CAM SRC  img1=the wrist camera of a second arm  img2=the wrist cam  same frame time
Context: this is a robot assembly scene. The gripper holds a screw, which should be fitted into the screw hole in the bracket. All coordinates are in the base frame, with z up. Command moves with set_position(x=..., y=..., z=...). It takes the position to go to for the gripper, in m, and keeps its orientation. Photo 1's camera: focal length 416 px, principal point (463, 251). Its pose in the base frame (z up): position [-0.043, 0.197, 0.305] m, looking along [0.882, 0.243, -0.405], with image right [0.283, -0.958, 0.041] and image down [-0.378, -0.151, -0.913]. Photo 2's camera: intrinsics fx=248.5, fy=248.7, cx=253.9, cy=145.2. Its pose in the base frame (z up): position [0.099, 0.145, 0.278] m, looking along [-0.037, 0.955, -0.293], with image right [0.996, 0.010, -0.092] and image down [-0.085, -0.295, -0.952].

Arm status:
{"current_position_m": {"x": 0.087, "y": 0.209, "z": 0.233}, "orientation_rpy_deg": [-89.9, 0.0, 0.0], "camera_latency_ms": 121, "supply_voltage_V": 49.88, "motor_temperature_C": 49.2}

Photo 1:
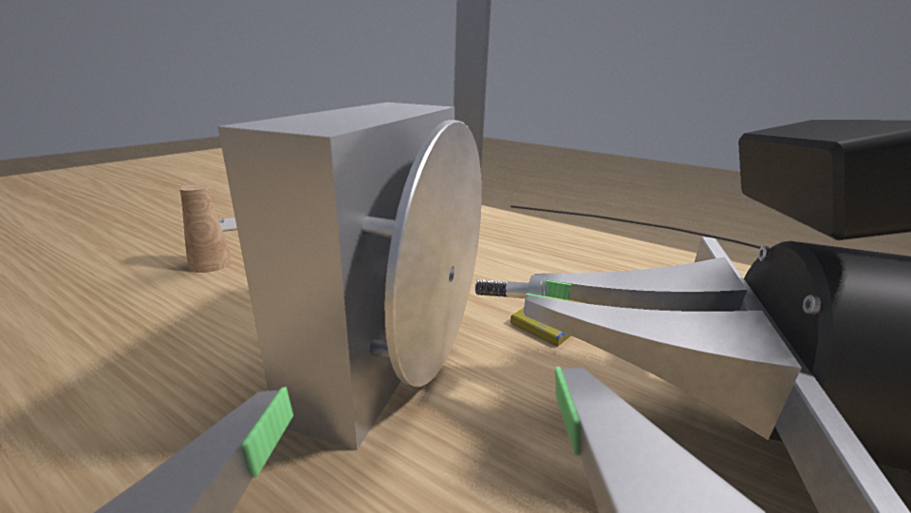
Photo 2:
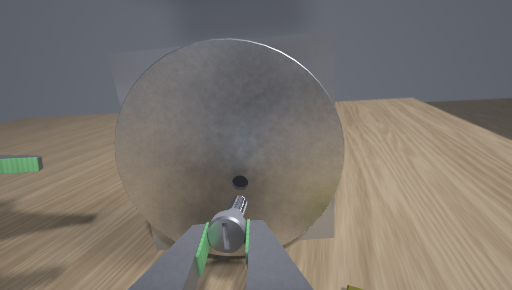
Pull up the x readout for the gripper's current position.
0.087 m
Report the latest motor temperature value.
49.2 C
